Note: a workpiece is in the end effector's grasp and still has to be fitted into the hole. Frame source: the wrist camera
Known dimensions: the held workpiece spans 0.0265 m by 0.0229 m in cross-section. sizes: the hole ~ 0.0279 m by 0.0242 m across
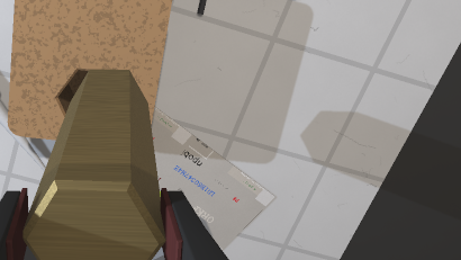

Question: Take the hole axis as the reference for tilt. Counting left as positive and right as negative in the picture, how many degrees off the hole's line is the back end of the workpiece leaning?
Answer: 3°
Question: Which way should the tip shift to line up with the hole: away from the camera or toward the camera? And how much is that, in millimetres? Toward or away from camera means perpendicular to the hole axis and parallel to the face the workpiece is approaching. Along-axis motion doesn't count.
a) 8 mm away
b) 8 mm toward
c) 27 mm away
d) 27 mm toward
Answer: a
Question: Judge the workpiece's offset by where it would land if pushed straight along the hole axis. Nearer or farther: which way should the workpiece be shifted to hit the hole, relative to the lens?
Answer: Farther
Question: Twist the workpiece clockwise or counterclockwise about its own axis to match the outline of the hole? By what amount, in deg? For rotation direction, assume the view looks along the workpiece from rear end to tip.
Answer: Clockwise, 7°
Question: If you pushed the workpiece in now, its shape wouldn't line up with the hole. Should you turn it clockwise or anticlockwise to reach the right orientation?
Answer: Turn it clockwise.
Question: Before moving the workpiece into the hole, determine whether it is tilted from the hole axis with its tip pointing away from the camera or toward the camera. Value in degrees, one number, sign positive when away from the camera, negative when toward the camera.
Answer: 1
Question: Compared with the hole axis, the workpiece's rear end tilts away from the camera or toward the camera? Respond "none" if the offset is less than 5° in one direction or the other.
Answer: none
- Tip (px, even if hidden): (109, 101)
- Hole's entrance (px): (92, 101)
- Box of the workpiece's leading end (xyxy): [76, 71, 141, 129]
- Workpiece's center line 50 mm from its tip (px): (102, 160)
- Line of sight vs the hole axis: 18°
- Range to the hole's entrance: 19.6 cm
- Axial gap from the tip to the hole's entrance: 27 mm
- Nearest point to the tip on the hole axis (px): (91, 125)
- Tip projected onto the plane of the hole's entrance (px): (107, 80)
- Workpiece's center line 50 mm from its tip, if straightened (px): (114, 162)
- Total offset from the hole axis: 11 mm
